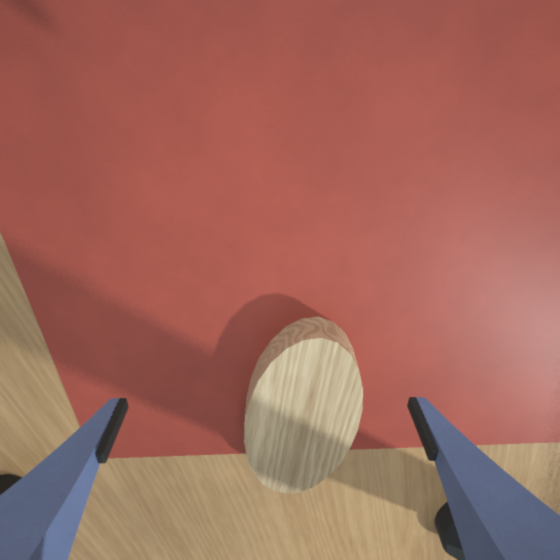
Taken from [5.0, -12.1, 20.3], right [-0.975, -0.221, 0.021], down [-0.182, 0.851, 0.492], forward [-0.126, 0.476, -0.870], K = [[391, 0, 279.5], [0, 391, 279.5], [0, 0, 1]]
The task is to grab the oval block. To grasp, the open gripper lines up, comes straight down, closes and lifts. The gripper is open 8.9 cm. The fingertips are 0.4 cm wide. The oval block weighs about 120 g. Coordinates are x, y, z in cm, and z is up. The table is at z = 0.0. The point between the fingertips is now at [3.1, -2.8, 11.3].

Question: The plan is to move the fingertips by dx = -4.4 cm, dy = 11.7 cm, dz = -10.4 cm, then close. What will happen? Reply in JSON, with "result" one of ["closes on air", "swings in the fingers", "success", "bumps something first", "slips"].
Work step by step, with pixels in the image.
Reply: Open fingertips: [233, 413] and [358, 413]
Their height above the table: 0.9 cm
Way in: clear.
The fingers overlap it by 1.3 cm from their tips.
Width at the pads: 7.7 cm
Once gripped, the pads press on it head-on.
Weight: about 120 g
Center of mass: [300, 414], 0.2 cm horizontally from the middle of where it's gripped
The pads can hold that.
Answer: {"result": "success"}

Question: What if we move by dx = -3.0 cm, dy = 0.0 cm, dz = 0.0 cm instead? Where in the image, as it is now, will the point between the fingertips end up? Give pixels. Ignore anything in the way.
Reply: [359, 414]

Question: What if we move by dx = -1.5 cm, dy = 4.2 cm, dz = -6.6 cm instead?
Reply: [280, 365]
